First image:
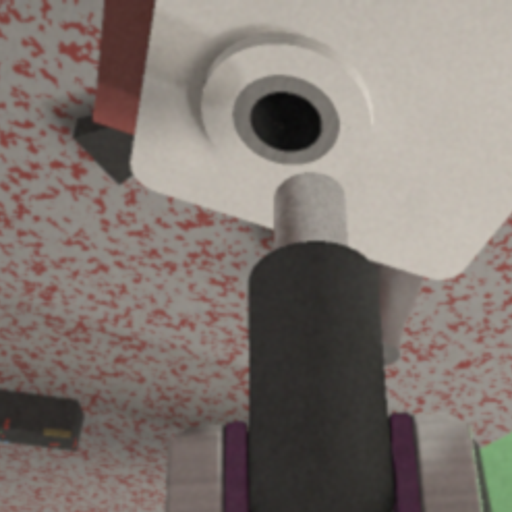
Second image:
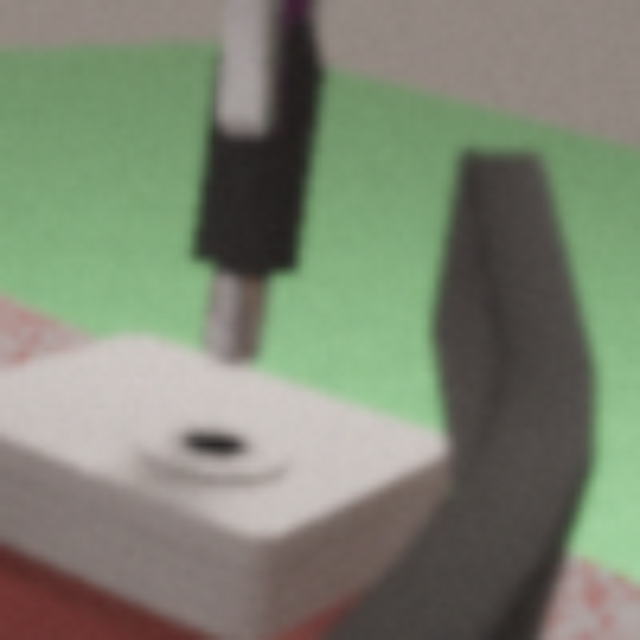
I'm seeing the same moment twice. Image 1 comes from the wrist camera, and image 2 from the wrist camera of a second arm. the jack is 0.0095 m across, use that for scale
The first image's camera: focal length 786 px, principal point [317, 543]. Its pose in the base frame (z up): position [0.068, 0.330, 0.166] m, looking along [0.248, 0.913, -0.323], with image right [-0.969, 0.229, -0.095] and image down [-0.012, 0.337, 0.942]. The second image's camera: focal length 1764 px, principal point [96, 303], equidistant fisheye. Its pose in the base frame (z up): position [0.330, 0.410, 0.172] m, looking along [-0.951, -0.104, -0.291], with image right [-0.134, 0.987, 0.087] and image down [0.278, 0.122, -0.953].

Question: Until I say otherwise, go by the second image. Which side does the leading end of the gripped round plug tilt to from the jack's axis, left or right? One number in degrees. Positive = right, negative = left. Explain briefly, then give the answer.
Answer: Leading end at [230, 362]
30 mm back along its center line: [259, 151]
If it were straight, that would be at [253, 154]
The difference has a component of 5.5 px right
At about 7.26 px/mm, that's 5.5 / 7.26 = 0.8 mm
Its tail end leans asin(0.8 / 30) = 2° that way, so its leading end points left
Answer: -2
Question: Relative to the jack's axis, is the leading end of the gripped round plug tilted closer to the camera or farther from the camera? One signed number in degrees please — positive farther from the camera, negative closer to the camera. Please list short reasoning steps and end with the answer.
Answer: If it were straight, the gripped round plug would be seen about 72° from end-on
It's seen about 79° from end-on
Its tail end leans 79 - 72 = 7° farther from the camera, so its leading end points closer to the camera
Answer: -7
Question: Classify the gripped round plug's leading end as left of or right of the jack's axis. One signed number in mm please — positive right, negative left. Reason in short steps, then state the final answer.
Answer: Leading end at [230, 362], jack at [215, 444]
Gap along the axis ≈ 11.1 mm
Pushed straight in, it lands at [221, 434]
Its miss has a component of 5.3 px right
Scale that way ≈ 7.03 px/mm
Offset = 5.3 / 7.03 = 0.8 mm
Answer: 0.8
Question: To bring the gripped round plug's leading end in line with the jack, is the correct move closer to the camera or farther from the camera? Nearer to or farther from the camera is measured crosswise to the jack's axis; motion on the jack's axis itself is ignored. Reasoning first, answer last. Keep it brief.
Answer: The second image: leading end at [230, 362], jack at [215, 444]
The first image: leading end at [309, 191], jack at [286, 122]
Let g be the gap along the axis, d the offset away from the second image's camera, and s the offset to the right in the second image
s ≈ 0.7 mm
In the second image it looks 11.8 mm out along the axis: 0.93 g + 0.36 d = 11.8
In the first image it looks 4.0 mm across the axis (right is positive): 0.92 d + 0.4 s = 4.0
Solving: g = 11.1 mm, d = 4.0 mm
Answer: Closer
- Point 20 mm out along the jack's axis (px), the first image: [268, 250]
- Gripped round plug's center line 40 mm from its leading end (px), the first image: [321, 488]
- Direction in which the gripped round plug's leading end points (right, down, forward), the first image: [-0.04, -0.94, 0.33]
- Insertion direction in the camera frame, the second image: [-0.09, 0.95, 0.29]
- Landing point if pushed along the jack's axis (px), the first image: [317, 123]
